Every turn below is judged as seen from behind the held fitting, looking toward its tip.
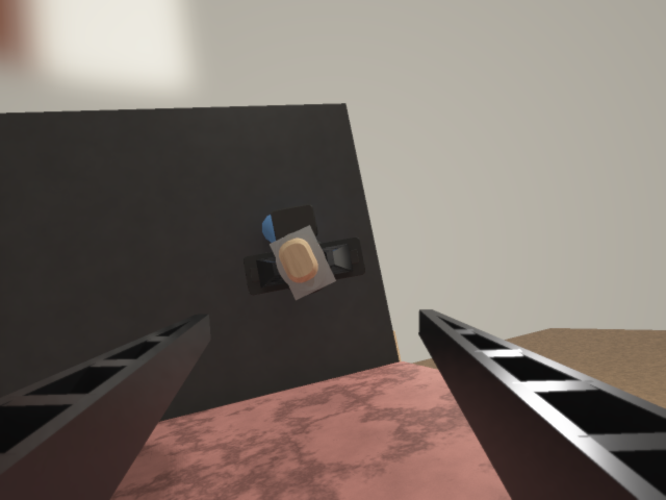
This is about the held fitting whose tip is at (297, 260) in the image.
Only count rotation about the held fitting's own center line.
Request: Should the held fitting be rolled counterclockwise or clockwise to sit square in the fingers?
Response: Counterclockwise
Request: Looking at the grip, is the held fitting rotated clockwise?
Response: Yes
